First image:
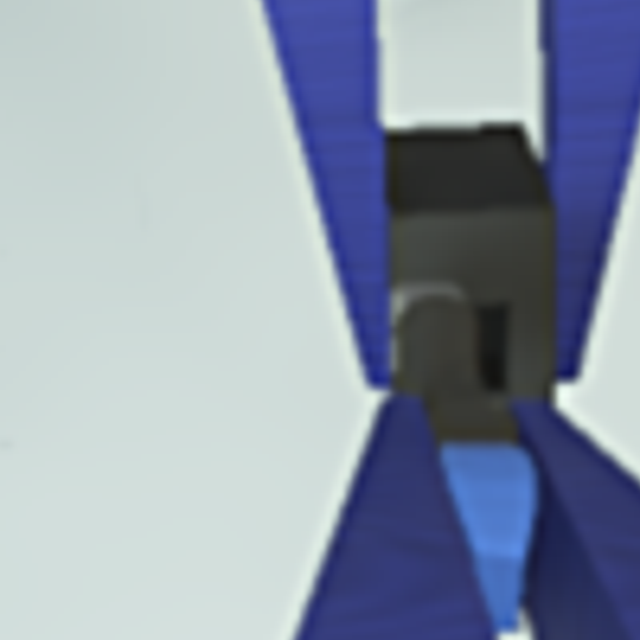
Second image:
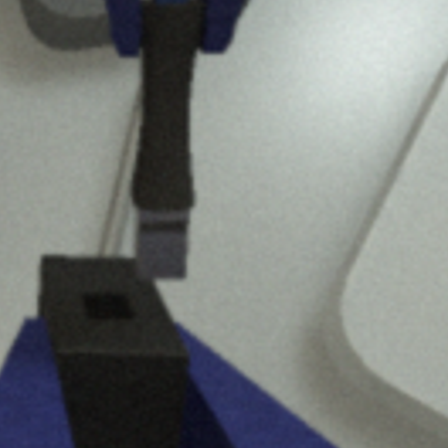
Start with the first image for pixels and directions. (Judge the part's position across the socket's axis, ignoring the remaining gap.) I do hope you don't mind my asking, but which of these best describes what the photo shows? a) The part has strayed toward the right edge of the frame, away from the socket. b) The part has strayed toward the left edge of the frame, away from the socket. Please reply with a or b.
b

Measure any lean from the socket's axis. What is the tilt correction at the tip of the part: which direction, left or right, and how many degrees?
Right, 4°

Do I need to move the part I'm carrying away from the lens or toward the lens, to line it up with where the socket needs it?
I need to move it away from the lens.

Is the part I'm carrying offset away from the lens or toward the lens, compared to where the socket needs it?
It's offset toward the lens.
